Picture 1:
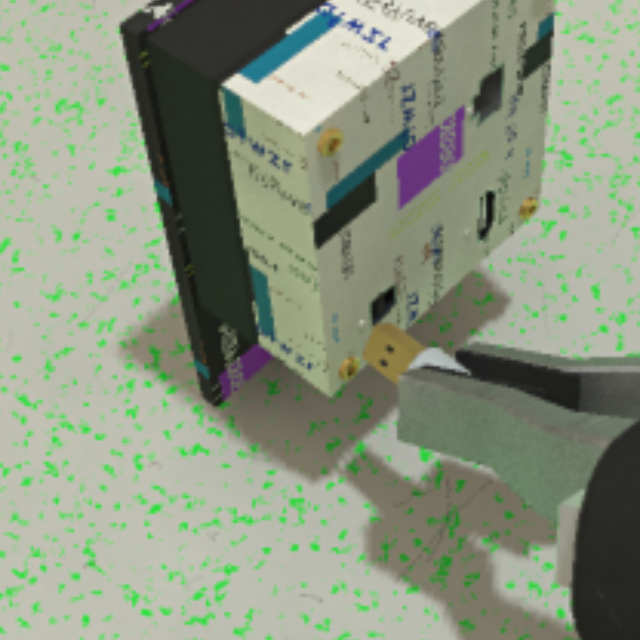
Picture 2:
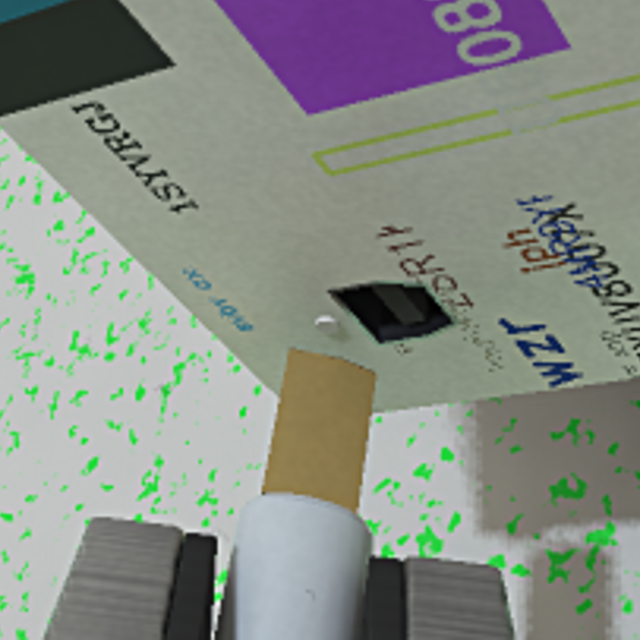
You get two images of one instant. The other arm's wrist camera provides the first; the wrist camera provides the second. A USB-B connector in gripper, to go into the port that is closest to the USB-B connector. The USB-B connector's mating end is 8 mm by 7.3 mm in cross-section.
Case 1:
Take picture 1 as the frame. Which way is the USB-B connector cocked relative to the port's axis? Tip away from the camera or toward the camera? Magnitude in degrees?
away, 2 deg

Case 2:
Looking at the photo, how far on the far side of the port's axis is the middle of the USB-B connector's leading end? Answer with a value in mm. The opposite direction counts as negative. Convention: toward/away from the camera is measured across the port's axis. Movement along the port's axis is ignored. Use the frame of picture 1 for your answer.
-1.9

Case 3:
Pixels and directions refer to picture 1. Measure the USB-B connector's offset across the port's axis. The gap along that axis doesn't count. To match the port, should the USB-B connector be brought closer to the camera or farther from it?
Farther

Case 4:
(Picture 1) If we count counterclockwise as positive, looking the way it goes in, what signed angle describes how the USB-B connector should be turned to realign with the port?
32°

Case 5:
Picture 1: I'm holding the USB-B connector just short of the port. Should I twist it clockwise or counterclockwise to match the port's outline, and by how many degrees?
Counterclockwise, 32 degrees.

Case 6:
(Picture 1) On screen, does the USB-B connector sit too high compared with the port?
No

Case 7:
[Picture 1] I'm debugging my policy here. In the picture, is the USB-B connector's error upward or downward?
Downward
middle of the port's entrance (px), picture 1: (383, 304)
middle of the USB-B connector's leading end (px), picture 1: (378, 337)
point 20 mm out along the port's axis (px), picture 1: (456, 355)
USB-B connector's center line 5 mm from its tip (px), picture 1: (395, 351)
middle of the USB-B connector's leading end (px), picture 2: (331, 378)
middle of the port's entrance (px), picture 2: (397, 311)
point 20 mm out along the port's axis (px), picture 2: (379, 564)
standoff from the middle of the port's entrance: 4.4 mm
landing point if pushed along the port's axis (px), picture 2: (336, 330)
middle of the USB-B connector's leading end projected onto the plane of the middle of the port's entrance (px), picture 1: (362, 326)
